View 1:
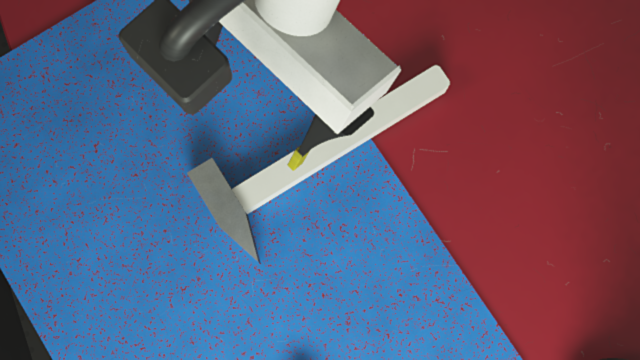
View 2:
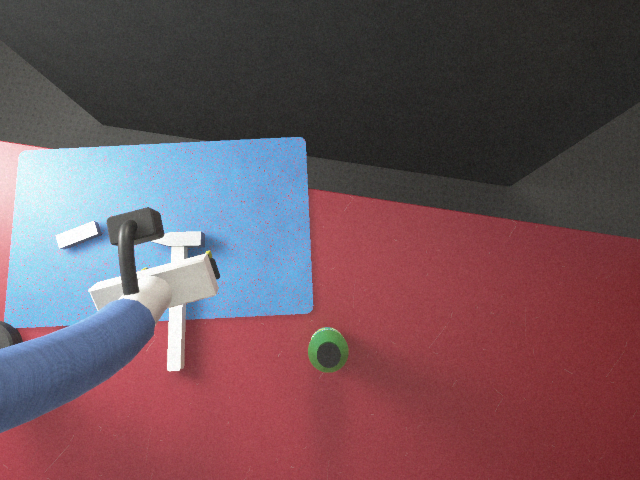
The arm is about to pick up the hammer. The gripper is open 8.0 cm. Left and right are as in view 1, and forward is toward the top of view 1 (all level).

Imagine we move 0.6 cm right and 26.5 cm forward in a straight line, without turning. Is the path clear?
No.
